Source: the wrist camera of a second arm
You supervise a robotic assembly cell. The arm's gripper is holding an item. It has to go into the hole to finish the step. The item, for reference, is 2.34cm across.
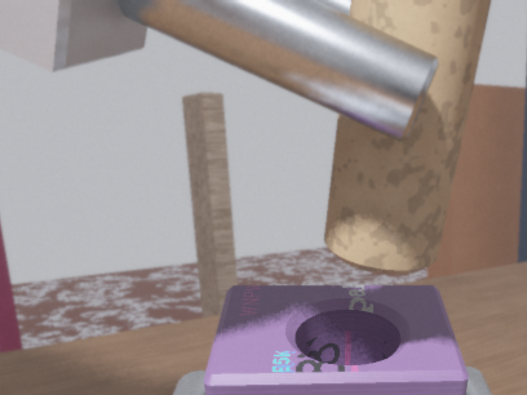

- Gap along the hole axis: 19 mm
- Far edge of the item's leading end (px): (379, 237)
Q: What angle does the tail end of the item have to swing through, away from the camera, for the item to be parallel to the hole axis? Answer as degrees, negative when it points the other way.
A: -3
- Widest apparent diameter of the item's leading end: 95 px
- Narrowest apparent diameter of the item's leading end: 36 px
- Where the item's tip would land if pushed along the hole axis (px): (376, 334)
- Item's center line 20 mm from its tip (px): (395, 157)
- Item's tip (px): (380, 254)
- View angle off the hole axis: 57 degrees
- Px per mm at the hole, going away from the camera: 2.4
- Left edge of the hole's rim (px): (295, 327)
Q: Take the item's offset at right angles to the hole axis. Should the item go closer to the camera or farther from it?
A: Farther
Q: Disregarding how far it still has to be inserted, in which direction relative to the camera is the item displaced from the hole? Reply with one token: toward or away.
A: toward
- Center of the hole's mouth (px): (348, 328)
